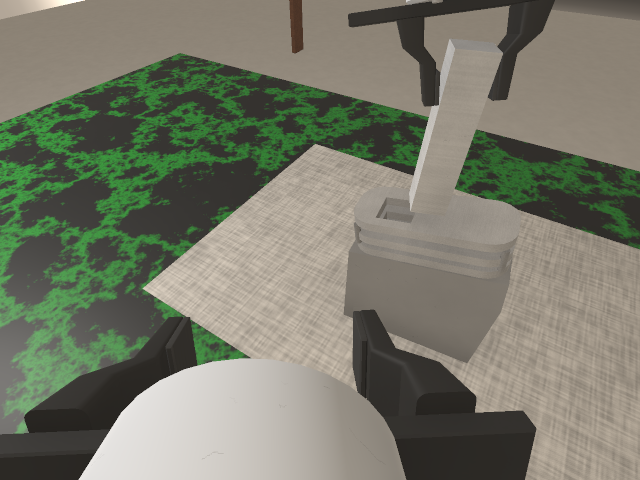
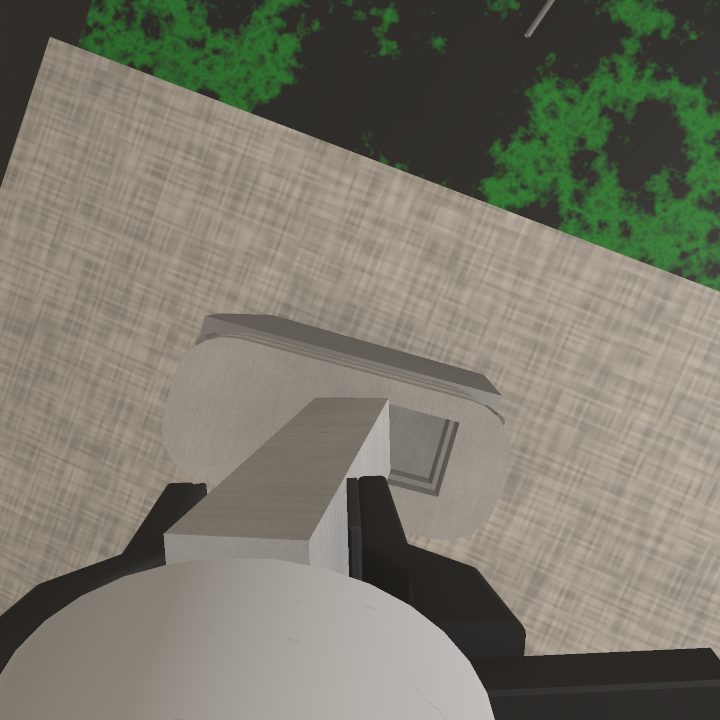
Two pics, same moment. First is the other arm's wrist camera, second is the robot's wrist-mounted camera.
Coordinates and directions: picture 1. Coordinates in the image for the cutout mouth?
(398, 209)

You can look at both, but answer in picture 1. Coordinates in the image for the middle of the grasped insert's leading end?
(426, 204)

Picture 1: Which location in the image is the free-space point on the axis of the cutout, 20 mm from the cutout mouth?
(397, 187)

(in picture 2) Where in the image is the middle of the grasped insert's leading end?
(352, 433)

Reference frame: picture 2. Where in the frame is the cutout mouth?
(410, 450)

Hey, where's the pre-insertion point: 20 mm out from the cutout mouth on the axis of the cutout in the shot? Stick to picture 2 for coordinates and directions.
(418, 466)

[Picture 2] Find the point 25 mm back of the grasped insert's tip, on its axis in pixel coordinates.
(336, 458)

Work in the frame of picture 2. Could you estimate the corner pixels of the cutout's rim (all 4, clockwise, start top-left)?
(383, 402), (459, 422), (437, 496), (362, 477)

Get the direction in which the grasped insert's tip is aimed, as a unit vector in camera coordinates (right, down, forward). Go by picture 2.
[0.16, -0.15, 0.98]

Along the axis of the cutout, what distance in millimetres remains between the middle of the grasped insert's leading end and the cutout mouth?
10.6 mm

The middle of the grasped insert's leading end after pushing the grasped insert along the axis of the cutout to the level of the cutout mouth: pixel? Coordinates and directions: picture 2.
(352, 426)

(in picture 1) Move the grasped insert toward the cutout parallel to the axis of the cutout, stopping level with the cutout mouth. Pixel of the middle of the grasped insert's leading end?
(425, 216)

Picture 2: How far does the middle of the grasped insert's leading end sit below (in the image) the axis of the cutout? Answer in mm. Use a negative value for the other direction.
-8.2

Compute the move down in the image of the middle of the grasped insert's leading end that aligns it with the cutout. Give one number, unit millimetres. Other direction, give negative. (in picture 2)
8.2

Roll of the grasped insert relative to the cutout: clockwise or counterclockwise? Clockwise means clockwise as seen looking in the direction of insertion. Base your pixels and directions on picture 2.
counterclockwise

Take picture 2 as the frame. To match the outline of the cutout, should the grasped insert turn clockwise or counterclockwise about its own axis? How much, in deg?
17 degrees clockwise

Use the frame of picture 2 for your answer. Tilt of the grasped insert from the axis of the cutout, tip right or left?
right

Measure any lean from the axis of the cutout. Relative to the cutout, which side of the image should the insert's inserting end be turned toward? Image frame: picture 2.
Left

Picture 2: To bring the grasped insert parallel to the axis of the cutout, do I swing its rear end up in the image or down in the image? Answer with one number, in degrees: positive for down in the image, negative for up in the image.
-3

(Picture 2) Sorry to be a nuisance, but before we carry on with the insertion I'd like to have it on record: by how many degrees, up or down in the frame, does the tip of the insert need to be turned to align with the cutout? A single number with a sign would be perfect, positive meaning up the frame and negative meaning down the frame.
-3°

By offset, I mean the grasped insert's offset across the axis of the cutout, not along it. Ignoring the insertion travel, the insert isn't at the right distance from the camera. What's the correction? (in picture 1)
Move it farther from the camera.

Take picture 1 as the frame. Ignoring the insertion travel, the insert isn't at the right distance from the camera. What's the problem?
It's too close to the camera.
